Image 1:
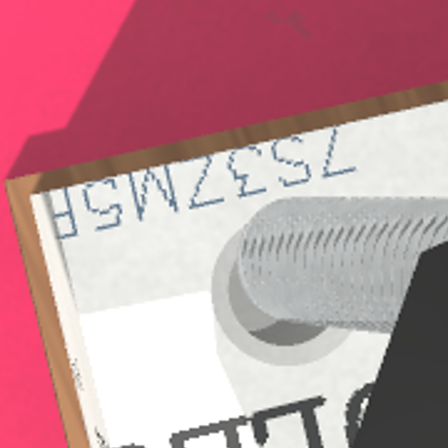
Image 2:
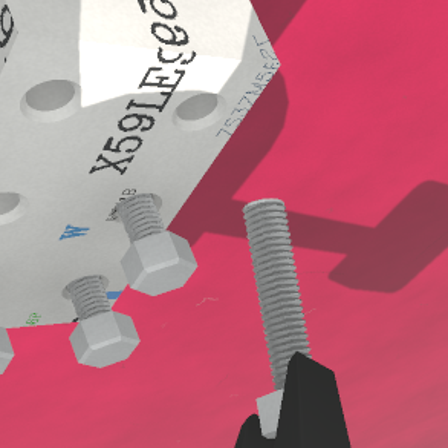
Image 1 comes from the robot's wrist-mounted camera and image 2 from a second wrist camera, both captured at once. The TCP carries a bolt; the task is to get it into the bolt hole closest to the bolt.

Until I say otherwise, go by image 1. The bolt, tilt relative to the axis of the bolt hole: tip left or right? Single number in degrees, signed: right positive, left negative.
-16.2
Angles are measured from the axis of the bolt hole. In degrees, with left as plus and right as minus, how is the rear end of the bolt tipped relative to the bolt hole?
-16.2°
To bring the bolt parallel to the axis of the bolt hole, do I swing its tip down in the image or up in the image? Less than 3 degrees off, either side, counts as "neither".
neither
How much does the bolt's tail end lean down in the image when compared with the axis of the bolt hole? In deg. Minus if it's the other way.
0.8
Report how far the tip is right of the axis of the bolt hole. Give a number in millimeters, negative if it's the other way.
-2.9
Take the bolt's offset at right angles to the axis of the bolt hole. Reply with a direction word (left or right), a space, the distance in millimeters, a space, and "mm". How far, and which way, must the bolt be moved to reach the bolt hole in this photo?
right 2.9 mm
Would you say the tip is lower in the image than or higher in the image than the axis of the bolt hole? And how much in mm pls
higher, 2.5 mm
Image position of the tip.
(293, 259)
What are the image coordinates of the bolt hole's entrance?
(288, 289)
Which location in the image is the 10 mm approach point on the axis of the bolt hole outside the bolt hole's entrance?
(308, 293)
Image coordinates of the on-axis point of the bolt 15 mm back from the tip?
(401, 266)
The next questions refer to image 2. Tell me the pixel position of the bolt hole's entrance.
(199, 112)
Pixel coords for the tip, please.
(263, 205)
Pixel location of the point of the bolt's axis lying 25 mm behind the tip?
(286, 336)
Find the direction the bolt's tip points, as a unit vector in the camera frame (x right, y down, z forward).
[-0.19, -0.97, 0.17]
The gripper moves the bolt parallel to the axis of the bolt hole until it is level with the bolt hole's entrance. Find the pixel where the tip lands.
(218, 105)
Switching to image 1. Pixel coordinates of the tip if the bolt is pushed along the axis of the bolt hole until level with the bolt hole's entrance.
(248, 253)
